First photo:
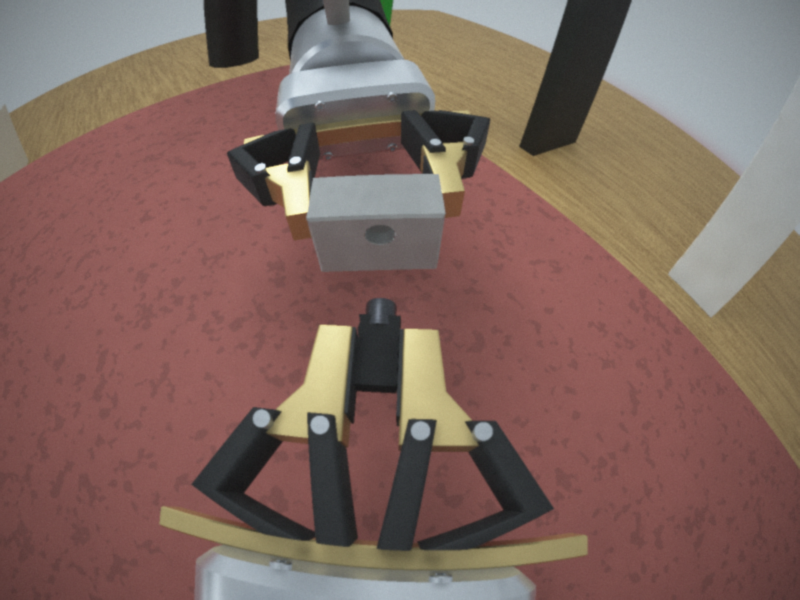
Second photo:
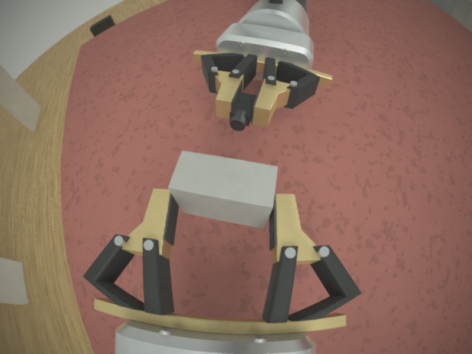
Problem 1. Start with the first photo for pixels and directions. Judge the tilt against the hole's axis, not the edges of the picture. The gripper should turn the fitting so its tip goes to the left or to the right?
So the tip goes to the left.

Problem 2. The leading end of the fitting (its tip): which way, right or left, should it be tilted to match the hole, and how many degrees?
Left, 5°

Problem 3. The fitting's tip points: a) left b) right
b
